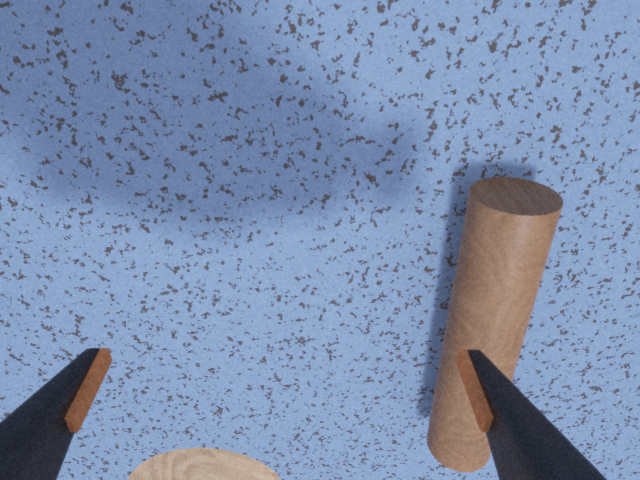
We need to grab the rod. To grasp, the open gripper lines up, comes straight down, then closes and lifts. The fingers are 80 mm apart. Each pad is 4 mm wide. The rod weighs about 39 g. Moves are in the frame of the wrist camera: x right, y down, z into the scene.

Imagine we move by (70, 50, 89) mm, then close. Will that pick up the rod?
Yes.

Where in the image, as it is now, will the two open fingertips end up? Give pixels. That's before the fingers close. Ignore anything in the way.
(374, 423) and (564, 423)

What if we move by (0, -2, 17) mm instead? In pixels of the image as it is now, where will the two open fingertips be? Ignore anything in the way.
(139, 330) and (438, 331)

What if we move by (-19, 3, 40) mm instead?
(106, 333) and (361, 334)

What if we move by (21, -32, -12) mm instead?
(188, 209) and (573, 214)
